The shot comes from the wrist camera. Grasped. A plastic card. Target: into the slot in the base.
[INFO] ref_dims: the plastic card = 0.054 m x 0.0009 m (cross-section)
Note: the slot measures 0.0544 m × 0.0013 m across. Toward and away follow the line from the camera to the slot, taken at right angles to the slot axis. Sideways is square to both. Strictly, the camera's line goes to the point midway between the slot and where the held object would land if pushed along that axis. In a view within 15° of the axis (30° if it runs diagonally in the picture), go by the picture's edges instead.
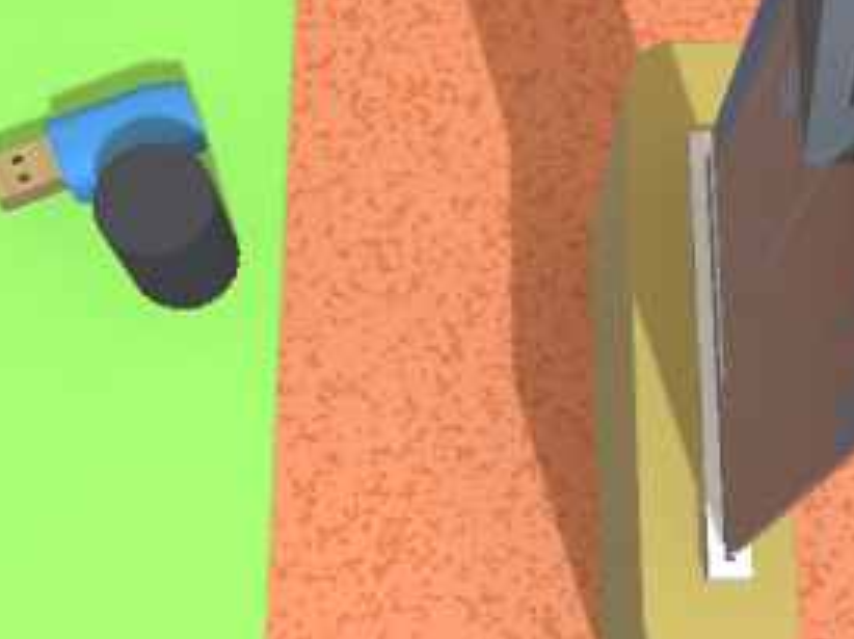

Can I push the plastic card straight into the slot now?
Yes. It's lined up and straight, so slide it straight in.
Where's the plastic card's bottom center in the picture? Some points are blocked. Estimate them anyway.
[721, 340]
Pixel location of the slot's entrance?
[719, 345]
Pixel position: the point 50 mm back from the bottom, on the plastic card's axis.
[813, 180]
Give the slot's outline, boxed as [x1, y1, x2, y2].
[705, 152, 735, 552]
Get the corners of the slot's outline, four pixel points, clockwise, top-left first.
[705, 152], [715, 152], [735, 552], [724, 552]
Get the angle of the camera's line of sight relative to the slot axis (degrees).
19°
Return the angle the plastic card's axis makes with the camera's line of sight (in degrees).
19°
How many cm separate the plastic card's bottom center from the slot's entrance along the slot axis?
0.2 cm
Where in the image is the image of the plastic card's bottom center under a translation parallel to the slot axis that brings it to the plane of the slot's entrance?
[718, 345]
